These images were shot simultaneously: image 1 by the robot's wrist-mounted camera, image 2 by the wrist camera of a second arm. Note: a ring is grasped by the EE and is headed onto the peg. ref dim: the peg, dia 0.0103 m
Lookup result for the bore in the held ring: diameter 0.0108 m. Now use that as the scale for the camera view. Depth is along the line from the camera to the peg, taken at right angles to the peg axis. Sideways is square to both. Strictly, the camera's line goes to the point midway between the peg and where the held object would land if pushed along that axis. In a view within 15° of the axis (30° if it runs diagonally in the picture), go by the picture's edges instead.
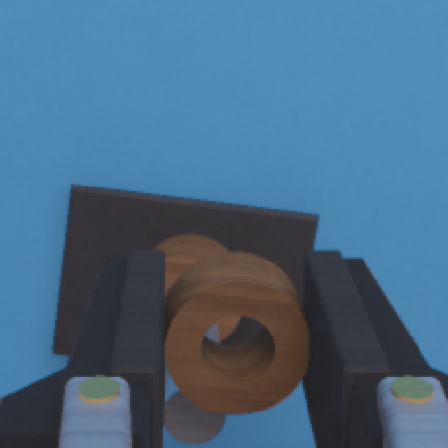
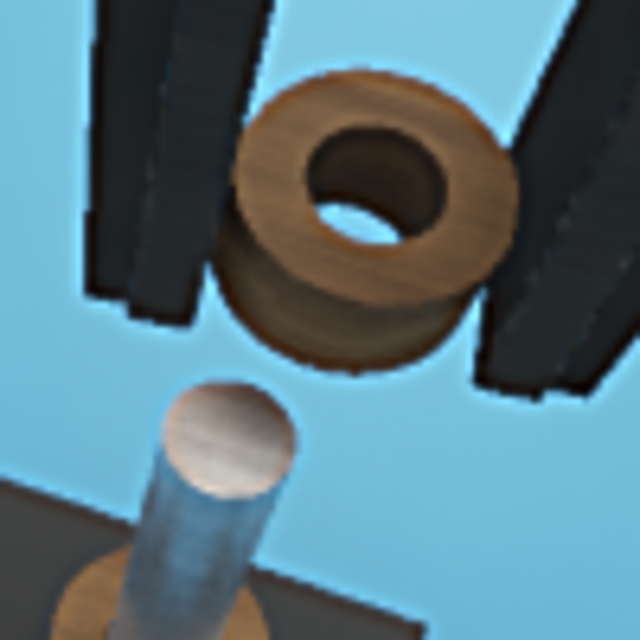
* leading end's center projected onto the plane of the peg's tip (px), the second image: (339, 266)
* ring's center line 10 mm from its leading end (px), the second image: (374, 188)
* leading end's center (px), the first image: (231, 314)
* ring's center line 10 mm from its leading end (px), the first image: (237, 347)
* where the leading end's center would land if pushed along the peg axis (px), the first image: (231, 312)
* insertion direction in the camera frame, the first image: [-0.01, -0.19, 0.98]
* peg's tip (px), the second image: (229, 437)
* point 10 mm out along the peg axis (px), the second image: (252, 368)
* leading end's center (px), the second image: (340, 262)

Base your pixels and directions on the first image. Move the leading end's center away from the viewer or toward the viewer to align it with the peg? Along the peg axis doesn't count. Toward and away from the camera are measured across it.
away

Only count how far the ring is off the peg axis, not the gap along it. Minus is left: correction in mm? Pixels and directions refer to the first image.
-7.1 mm

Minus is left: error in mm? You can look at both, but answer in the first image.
7.1 mm
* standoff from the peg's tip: 0.6 mm
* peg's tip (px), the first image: (193, 416)
